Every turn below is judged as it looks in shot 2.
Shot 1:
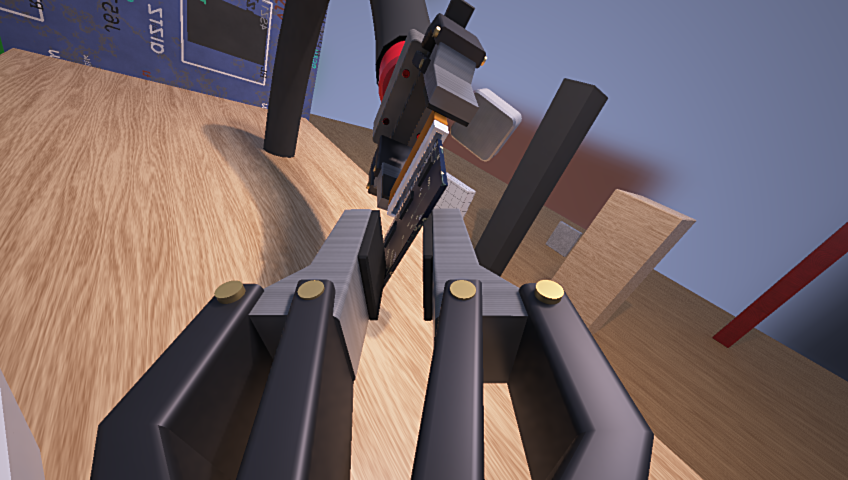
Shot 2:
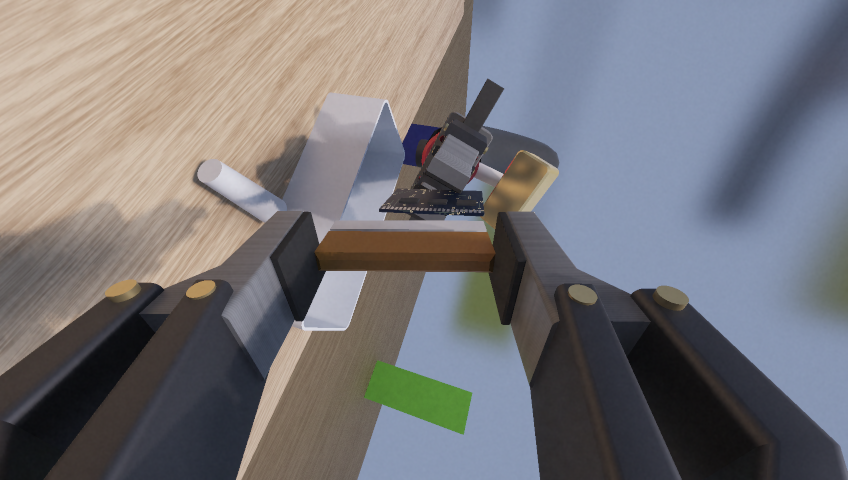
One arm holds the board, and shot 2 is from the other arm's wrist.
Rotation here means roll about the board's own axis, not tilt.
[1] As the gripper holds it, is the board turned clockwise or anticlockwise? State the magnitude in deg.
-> 29° anticlockwise
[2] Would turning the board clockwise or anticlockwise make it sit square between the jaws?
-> Clockwise
